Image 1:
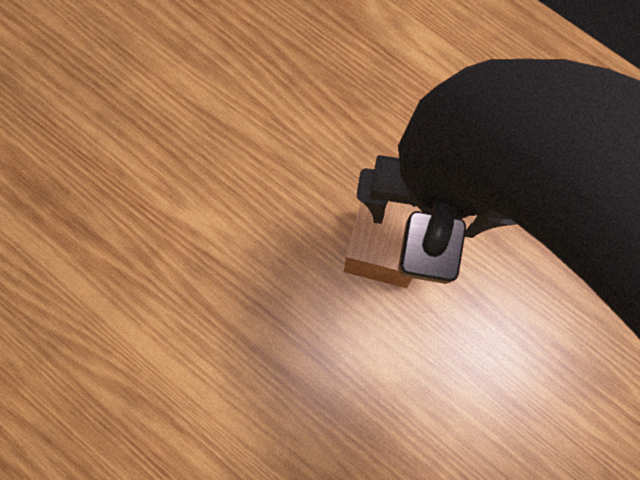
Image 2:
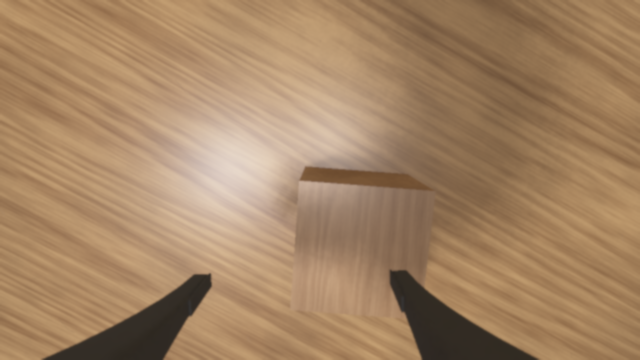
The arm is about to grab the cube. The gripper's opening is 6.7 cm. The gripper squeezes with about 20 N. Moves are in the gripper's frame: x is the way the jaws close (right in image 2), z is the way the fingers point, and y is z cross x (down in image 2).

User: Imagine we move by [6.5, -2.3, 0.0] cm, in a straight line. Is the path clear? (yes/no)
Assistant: yes

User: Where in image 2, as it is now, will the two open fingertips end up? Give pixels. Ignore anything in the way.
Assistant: [383, 216] and [566, 212]

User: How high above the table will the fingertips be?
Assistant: 8.7 cm

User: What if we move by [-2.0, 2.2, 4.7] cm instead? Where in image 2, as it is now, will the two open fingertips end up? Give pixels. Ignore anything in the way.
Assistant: [200, 286] and [334, 284]

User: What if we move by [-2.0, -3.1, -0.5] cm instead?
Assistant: [145, 202] and [333, 198]

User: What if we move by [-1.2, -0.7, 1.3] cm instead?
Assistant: [190, 252] and [354, 249]

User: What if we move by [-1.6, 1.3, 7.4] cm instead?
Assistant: [220, 251] and [339, 249]

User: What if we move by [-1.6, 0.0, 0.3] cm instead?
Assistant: [172, 277] and [345, 273]

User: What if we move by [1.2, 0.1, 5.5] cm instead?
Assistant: [263, 240] and [394, 237]

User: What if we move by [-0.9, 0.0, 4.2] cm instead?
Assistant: [215, 246] and [355, 243]
